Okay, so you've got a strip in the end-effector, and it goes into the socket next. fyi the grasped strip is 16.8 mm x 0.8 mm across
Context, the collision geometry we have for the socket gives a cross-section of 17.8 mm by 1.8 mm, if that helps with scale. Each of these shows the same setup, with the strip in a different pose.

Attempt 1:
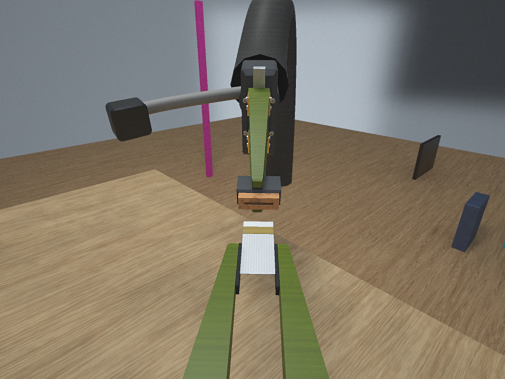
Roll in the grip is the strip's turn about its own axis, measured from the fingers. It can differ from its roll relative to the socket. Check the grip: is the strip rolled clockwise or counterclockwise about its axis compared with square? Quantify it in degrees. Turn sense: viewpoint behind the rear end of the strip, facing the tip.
0 degrees
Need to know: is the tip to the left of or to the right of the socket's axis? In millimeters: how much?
0.0 mm
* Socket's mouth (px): [258, 203]

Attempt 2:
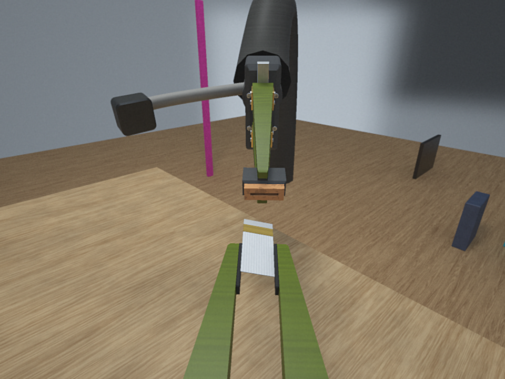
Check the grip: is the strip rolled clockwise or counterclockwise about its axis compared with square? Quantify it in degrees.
13 degrees clockwise
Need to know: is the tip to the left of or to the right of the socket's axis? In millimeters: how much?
3.5 mm left
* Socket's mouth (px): [264, 194]

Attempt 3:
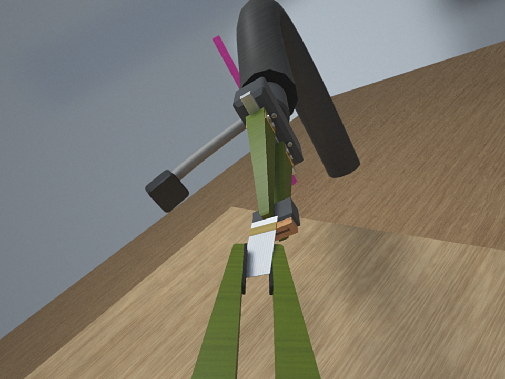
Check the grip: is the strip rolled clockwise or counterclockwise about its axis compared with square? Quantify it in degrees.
31 degrees counterclockwise
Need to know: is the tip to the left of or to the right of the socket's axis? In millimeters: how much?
6.5 mm left
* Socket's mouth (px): [276, 234]

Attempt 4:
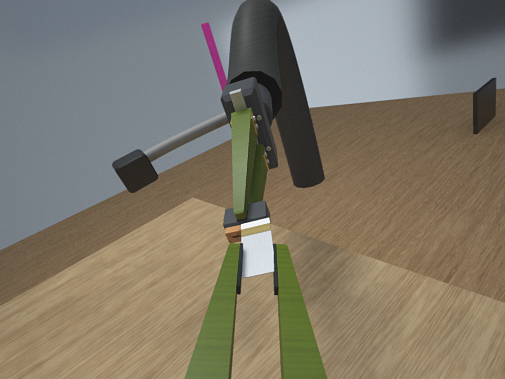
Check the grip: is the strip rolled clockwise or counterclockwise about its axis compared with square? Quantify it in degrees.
16 degrees counterclockwise
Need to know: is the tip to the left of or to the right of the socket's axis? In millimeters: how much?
4.9 mm right
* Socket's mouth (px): [246, 234]

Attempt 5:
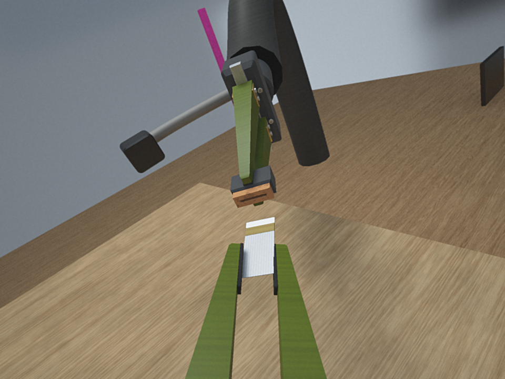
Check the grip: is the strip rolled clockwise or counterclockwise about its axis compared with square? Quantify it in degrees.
20 degrees counterclockwise
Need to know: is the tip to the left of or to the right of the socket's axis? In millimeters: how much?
4.3 mm right
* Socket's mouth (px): [253, 198]
